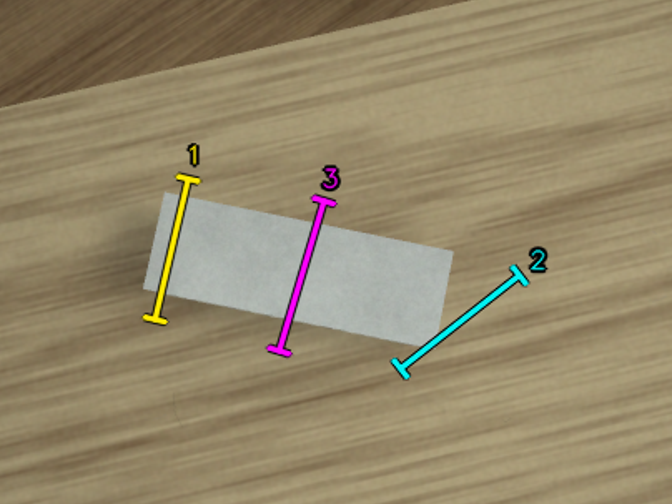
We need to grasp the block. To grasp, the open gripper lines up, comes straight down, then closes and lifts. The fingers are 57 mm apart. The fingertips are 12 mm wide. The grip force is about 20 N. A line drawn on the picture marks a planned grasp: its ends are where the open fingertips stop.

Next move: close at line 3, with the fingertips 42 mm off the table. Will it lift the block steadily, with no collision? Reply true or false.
true
